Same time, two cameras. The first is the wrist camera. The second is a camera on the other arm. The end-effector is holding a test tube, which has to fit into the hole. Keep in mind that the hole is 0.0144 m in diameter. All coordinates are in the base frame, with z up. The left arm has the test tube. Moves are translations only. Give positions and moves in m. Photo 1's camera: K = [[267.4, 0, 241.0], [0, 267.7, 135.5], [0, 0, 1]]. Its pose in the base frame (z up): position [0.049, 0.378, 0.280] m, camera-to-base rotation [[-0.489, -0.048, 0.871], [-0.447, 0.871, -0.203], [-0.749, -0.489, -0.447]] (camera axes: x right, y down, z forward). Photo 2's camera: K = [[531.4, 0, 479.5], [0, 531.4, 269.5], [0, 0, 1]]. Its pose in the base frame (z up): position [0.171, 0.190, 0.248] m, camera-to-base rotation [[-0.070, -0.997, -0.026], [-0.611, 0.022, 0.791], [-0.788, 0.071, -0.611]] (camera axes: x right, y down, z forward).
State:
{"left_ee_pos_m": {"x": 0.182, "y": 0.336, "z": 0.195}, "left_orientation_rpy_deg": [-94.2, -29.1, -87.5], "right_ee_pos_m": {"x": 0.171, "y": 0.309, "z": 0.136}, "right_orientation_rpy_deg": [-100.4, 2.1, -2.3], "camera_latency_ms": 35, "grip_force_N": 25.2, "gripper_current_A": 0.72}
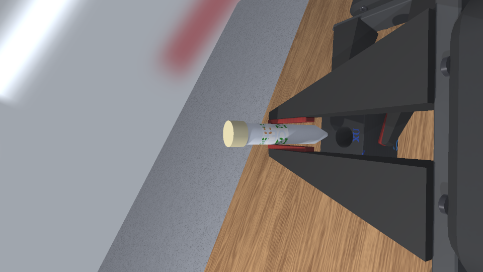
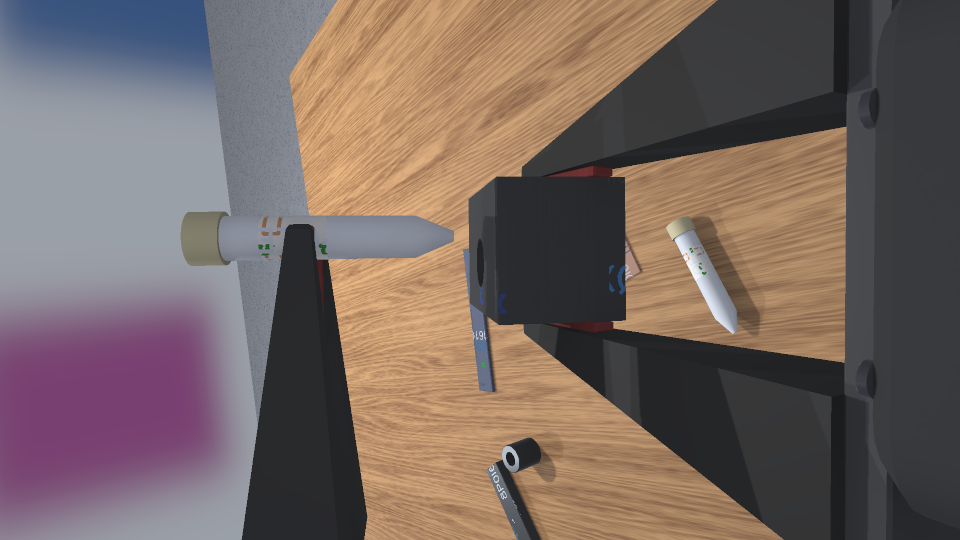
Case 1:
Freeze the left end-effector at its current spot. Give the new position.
{"x": 0.182, "y": 0.336, "z": 0.195}

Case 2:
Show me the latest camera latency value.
35 ms
